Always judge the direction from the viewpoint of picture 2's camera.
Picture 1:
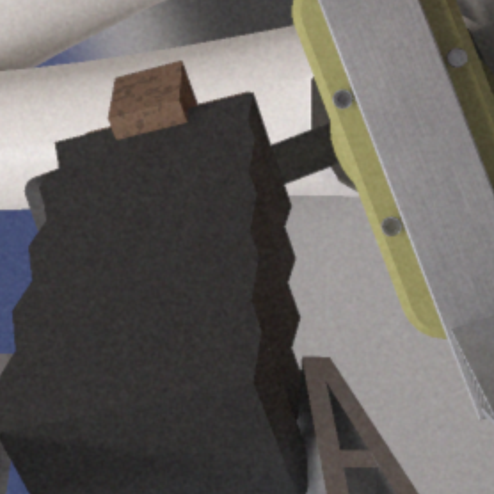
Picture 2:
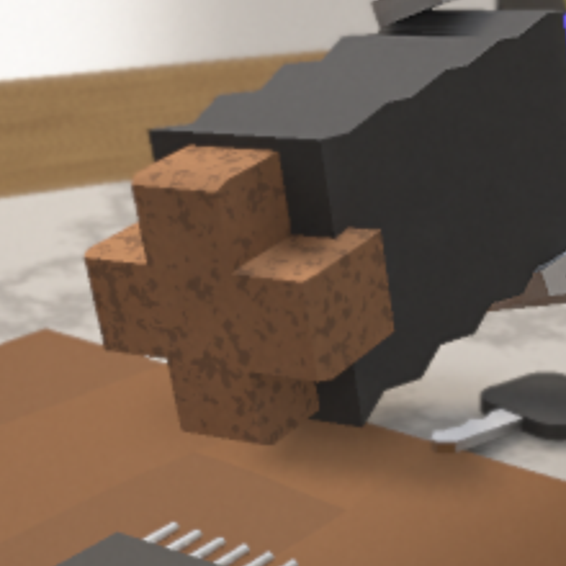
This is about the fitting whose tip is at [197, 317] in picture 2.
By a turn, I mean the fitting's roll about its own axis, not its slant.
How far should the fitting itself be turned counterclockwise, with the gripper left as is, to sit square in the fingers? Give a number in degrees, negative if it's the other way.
19

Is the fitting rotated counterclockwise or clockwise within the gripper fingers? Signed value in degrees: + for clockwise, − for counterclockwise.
19
